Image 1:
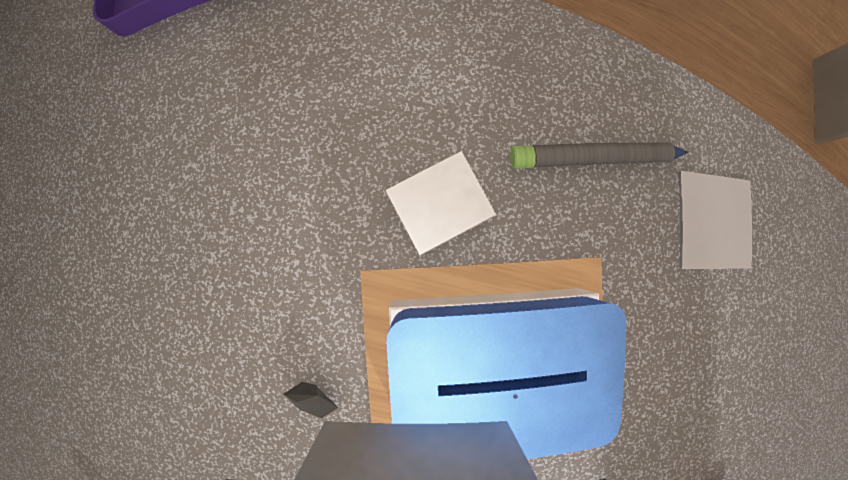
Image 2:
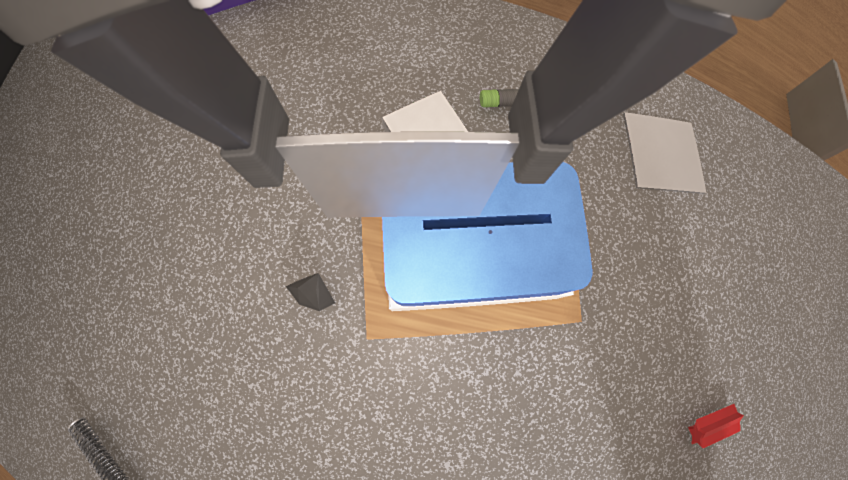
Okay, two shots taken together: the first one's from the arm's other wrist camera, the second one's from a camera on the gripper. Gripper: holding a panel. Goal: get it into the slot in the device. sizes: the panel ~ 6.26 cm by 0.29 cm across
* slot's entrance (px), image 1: (515, 384)
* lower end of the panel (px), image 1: (416, 427)
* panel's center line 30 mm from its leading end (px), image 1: (416, 471)
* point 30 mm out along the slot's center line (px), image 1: (535, 411)
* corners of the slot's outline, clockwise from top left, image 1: (437, 385), (587, 370), (586, 381), (437, 396)
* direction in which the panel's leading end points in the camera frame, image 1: [0.00, 0.00, 1.00]
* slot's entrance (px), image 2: (489, 221)
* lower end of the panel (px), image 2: (403, 213)
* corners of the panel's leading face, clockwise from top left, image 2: (327, 211), (478, 209), (479, 216), (327, 217)
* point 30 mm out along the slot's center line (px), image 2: (501, 202)
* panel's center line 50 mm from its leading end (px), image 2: (398, 165)
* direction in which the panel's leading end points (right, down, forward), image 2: [0.00, 0.20, 0.98]
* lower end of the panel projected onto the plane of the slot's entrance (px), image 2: (404, 230)
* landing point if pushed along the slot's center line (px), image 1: (415, 397)

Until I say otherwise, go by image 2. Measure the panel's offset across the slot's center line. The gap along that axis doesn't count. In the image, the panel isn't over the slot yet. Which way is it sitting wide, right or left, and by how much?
Left, 38 mm

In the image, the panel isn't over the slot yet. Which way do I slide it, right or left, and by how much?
Right, 38 mm

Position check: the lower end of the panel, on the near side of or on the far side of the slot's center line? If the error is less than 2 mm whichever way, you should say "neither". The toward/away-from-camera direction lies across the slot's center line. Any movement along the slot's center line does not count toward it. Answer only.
near side

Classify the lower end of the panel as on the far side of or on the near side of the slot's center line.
near side

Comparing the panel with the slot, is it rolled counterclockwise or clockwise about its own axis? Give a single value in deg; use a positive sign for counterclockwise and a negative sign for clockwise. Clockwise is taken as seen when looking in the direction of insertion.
-3

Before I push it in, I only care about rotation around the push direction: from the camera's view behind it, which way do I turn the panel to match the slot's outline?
Counterclockwise
